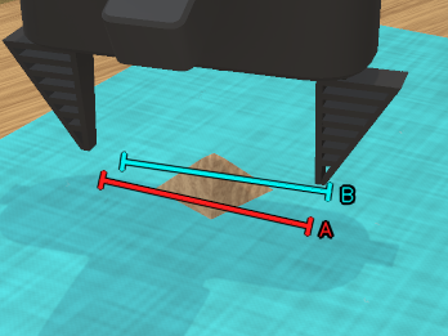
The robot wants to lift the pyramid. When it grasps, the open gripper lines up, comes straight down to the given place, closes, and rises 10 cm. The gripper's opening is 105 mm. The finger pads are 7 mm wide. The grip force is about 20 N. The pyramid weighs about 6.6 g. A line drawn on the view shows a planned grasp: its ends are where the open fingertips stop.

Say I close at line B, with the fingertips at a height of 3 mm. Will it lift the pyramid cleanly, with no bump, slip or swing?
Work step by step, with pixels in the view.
Open fingertips: (123, 161) and (328, 191)
Way in: clear.
The fingers overlap it by 13 mm from their tips.
They meet a corner or a slope.
That's too steep for friction to hold.
Answer: No.
